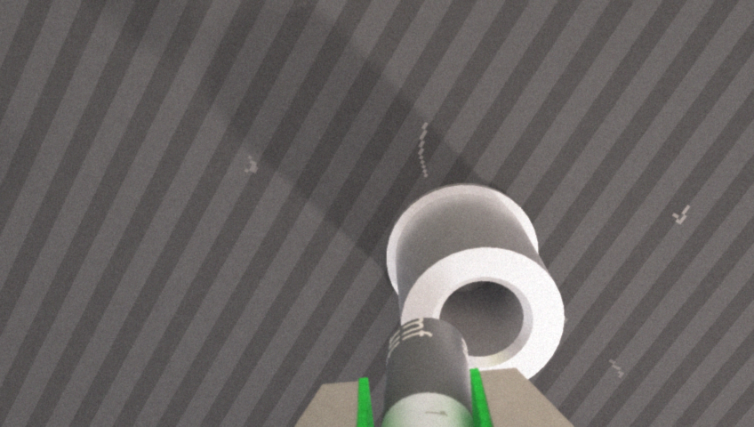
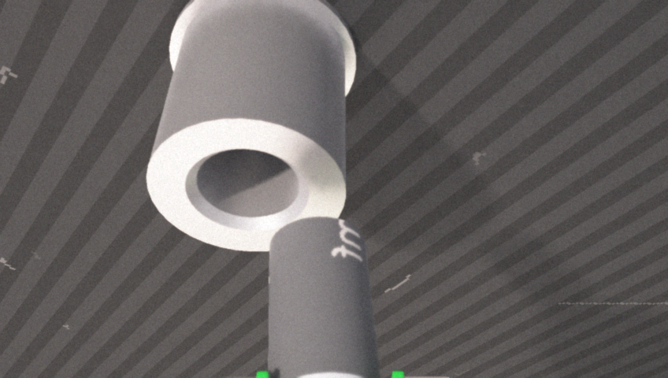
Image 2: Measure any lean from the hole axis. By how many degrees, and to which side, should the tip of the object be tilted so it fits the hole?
4° to the right

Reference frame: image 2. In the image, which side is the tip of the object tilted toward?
Left

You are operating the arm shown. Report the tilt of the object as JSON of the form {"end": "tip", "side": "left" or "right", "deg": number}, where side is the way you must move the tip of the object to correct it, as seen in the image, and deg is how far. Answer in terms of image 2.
{"end": "tip", "side": "right", "deg": 4}

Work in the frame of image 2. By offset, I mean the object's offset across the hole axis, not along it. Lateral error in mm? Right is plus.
11.3 mm

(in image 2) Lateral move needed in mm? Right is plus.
-11.3 mm
